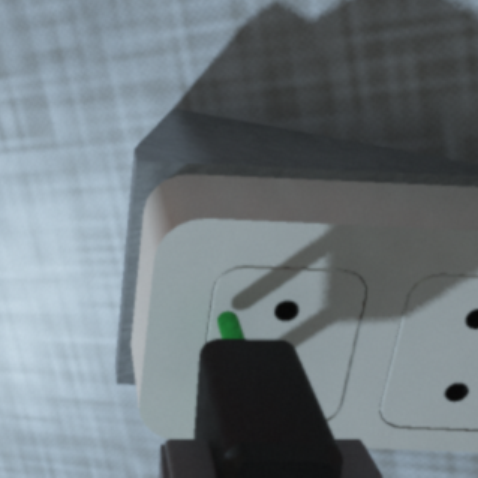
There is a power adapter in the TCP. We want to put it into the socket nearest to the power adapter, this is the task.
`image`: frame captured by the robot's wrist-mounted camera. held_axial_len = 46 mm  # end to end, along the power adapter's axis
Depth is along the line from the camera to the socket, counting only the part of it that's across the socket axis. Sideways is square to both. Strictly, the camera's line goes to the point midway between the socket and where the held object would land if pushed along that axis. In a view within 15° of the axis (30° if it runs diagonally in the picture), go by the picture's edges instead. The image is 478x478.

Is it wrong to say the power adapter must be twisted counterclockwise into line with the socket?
Yes
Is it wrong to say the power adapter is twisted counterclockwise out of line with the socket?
No
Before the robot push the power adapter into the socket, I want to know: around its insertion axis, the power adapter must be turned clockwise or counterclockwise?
Clockwise
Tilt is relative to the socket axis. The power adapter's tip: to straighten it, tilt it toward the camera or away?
Toward, by 3°.
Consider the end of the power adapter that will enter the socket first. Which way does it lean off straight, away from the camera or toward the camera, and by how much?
Away from the camera, 3°
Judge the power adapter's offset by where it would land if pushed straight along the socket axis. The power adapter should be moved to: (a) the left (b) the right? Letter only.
b
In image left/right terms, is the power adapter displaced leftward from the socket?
Yes
